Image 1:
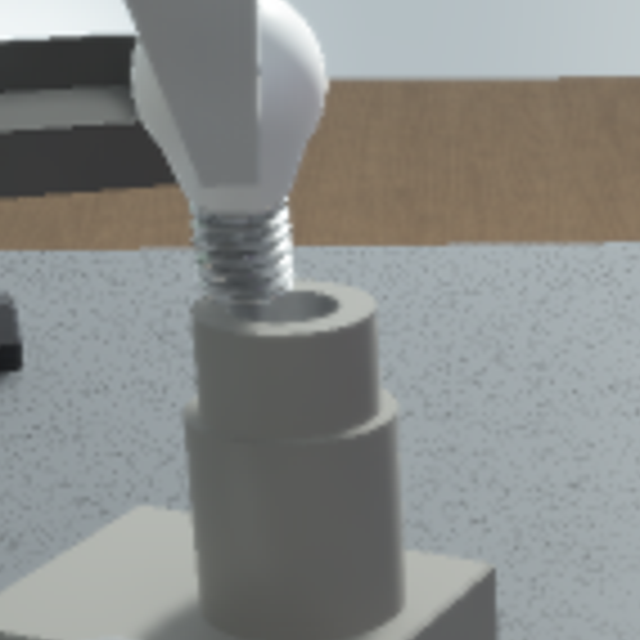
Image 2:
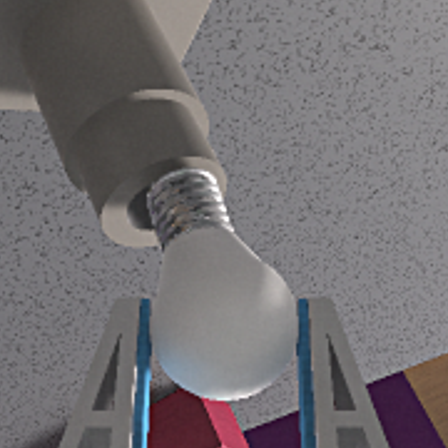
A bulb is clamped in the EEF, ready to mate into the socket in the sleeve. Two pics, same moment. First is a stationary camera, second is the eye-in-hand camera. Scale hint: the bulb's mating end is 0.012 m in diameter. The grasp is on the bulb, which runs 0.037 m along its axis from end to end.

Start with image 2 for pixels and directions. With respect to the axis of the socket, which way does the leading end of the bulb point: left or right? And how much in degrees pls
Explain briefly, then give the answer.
Leading end at x=181, y=190
30 mm back along its center line: x=232, y=351
If it were straight, that would be at x=255, y=343
The difference has a component of 24.0 px left
At about 6.87 px/mm, that's 24.0 / 6.87 = 3.5 mm
Its rear end leans asin(3.5 / 30) = 7° that way, so its leading end points right
Final answer: Right, 7°
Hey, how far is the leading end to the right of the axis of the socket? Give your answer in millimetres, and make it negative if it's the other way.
3.3
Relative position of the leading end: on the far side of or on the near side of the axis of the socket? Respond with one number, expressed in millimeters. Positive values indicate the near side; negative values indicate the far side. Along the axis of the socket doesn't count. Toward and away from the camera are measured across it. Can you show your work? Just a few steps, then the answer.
Image 2: leading end at x=181, y=190, socket at x=165, y=204
Image 1: leading end at x=245, y=287, socket at x=283, y=306
Let g be the gap along the axis, d the offset away from image 2's camera, and s the offset to the right in image 2
s ≈ 3.3 mm
In image 2 it looks -0.9 mm out along the axis: 0.82 g + 0.57 d - 0.01 s = -0.9
In image 1 it looks -4.4 mm across the axis (right is positive): 0.99 d - 0.15 s = -4.4
Solving: g = 1.7 mm, d = -3.9 mm
Final answer: 3.9
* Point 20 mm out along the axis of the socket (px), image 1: x=272, y=141
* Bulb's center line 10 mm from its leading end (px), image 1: x=239, y=209
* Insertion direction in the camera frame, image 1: [-0.01, 0.88, 0.47]
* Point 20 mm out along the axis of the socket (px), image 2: x=210, y=300
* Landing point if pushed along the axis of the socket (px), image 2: x=177, y=182
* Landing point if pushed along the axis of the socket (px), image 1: x=246, y=301
